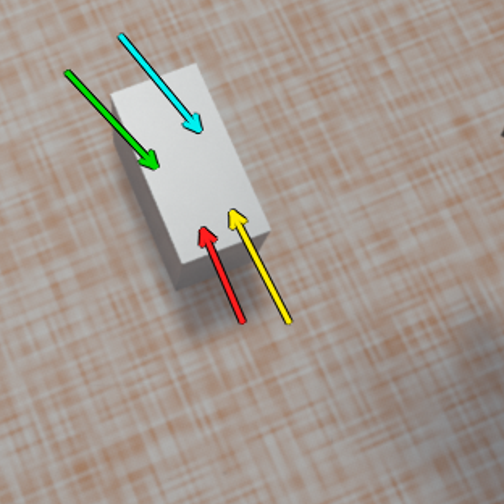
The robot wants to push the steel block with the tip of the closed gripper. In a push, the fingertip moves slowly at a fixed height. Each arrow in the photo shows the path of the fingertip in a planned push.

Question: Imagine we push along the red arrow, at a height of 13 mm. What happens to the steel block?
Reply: It slides along with almost no turn.
